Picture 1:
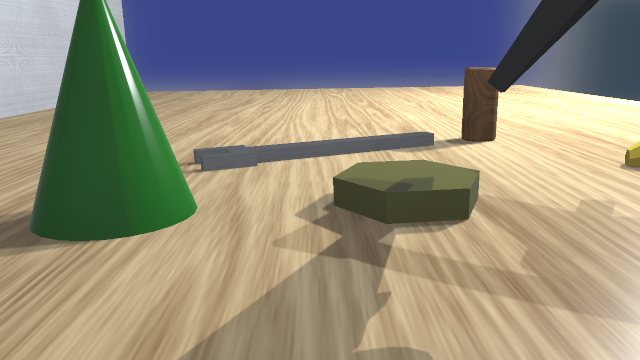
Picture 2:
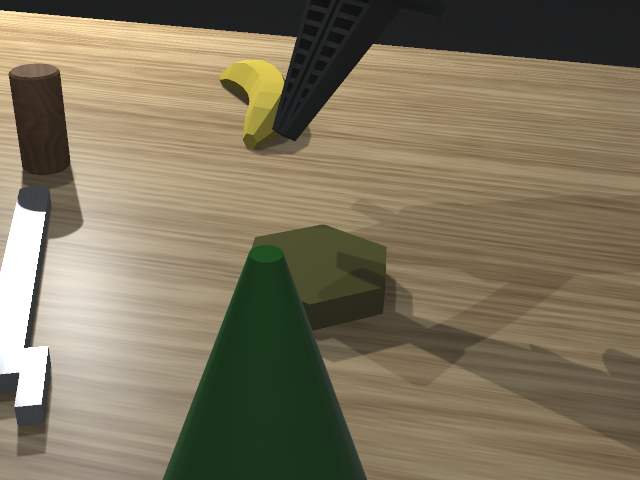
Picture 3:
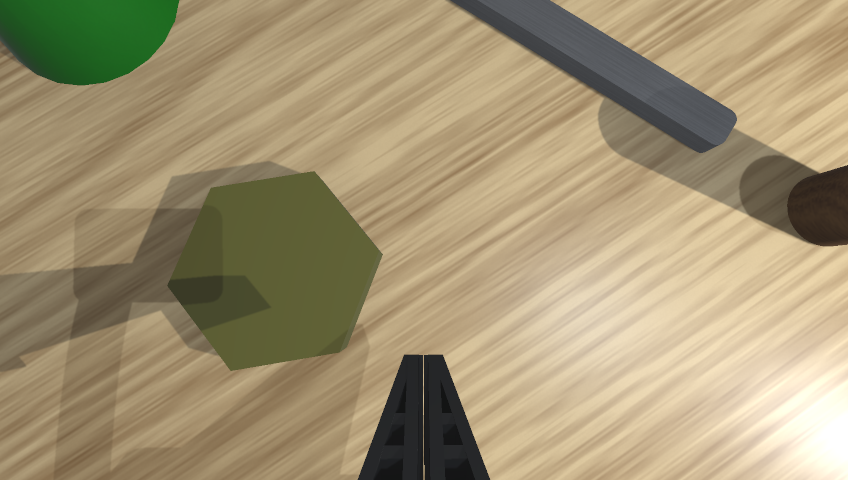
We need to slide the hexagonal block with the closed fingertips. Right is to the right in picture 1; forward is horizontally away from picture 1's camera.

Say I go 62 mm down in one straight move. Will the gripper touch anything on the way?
Yes.
